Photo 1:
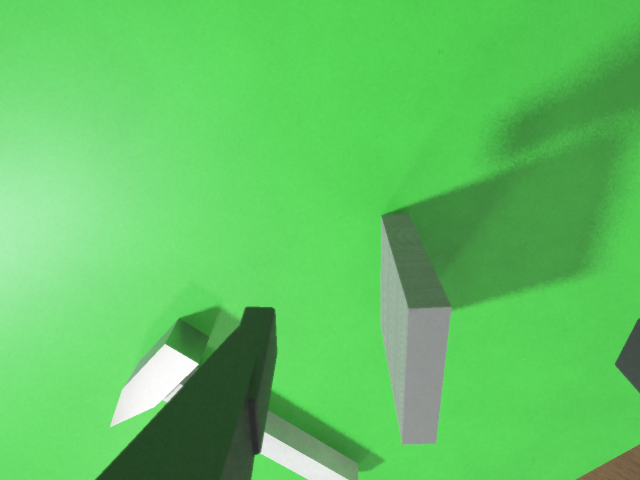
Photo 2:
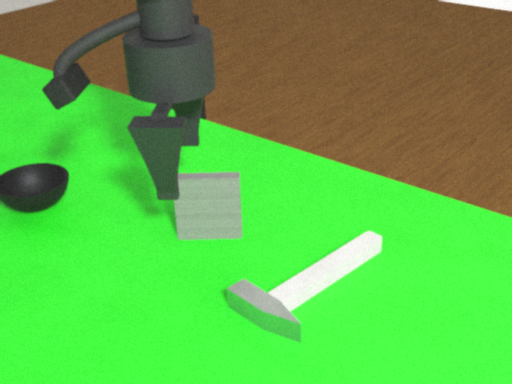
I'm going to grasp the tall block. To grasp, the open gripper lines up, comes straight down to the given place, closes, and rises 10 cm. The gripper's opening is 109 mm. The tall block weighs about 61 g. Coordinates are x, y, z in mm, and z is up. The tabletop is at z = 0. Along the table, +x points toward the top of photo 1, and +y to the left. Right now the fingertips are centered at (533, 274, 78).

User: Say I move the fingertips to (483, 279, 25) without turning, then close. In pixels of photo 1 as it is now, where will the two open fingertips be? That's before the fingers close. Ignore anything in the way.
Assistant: (285, 336) and (503, 342)

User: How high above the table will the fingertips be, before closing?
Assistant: 25 mm

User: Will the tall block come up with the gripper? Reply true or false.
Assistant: true

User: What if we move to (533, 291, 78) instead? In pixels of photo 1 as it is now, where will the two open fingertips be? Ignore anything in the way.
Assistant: (221, 331) and (567, 341)
